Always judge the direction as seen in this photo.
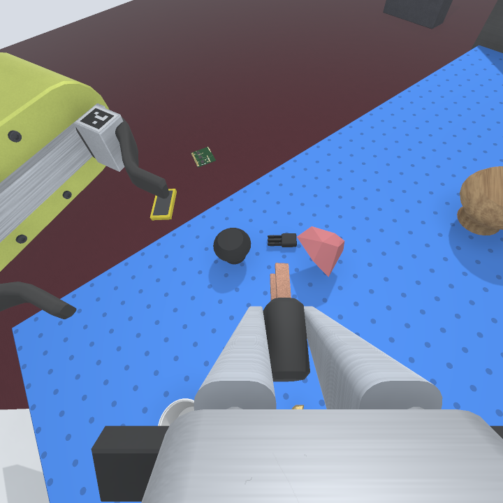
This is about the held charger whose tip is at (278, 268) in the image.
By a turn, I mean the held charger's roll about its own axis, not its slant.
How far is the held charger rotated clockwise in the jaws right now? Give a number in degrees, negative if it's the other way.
7.3
